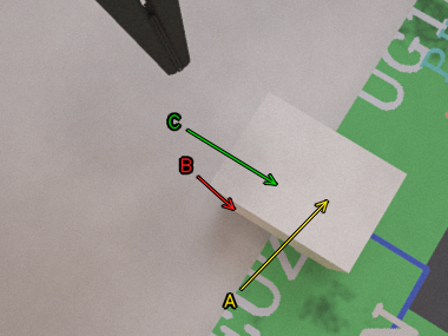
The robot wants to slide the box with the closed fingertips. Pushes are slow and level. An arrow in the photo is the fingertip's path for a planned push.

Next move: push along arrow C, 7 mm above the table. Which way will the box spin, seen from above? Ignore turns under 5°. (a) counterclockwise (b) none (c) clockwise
b
